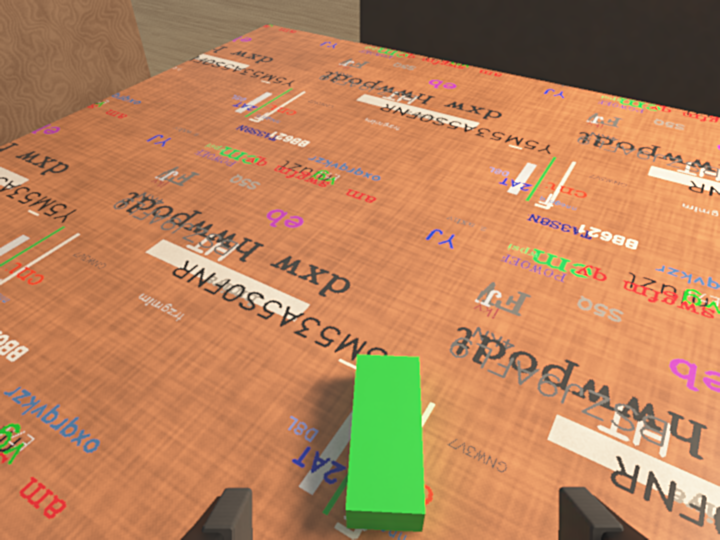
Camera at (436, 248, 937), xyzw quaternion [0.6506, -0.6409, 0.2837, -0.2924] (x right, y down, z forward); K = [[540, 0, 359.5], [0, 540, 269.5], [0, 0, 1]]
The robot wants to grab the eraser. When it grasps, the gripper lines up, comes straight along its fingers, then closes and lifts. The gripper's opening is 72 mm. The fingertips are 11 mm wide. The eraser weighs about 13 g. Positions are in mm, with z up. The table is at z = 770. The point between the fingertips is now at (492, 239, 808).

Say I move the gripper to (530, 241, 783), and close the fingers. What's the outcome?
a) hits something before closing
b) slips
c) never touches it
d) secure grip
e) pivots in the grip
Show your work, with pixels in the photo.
Open fingertips: (277, 432) and (502, 431)
Their height above the table: 13 mm
Way in: clear.
The fingers overlap it by 6 mm from their tips.
Width at the pads: 22 mm
Once gripped, the pads press on it head-on.
Weight: about 13 g
Center of mass: (386, 434)
The pads can hold that.
Answer: d

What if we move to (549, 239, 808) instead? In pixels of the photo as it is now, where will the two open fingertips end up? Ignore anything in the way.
(282, 334) and (511, 333)

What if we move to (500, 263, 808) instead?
(164, 481) and (454, 480)

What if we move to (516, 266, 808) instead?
(166, 425) and (433, 424)

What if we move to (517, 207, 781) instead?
(384, 473) and (621, 472)
